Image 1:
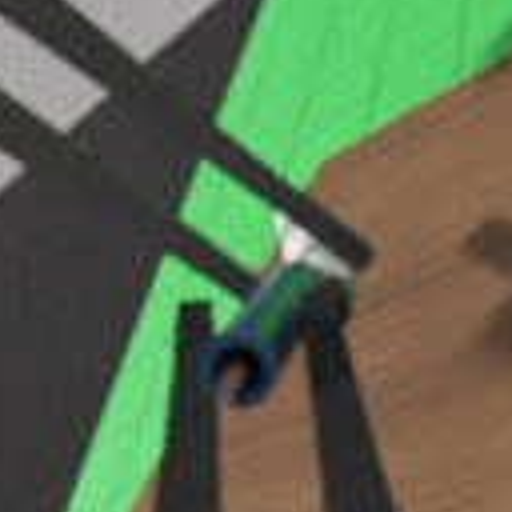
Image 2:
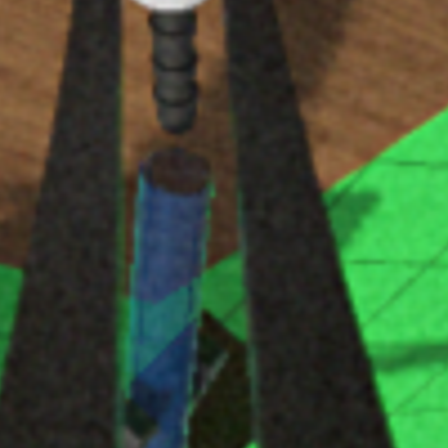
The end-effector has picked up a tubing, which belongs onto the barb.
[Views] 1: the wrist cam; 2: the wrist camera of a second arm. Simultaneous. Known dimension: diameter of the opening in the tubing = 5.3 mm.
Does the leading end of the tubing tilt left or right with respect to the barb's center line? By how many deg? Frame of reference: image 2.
Right, 5.3°
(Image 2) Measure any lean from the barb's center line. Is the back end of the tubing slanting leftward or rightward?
It slants leftward.
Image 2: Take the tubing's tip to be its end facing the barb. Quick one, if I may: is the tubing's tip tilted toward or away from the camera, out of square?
Away
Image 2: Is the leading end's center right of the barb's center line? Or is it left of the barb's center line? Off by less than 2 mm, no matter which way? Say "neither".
neither
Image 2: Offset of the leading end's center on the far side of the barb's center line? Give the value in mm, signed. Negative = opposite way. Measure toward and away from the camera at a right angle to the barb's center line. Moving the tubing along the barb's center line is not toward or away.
-6.0
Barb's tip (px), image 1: (337, 313)
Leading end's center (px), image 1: (298, 288)
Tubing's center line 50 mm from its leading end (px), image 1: (238, 369)
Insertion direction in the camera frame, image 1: [-0.02, -0.20, 0.98]
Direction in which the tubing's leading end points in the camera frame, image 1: [0.13, -0.21, 0.97]
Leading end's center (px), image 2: (176, 170)
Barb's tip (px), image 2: (176, 120)
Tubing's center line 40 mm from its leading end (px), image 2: (155, 429)
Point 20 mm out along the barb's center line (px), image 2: (181, 244)
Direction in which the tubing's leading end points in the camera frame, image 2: [0.05, -0.81, -0.58]
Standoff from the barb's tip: 1.0 mm
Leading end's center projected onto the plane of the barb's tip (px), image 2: (176, 163)
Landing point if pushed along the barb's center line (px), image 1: (298, 287)
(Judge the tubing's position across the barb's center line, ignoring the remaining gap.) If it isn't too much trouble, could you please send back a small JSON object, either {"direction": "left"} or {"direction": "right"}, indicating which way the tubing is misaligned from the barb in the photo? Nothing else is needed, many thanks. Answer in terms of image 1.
{"direction": "left"}
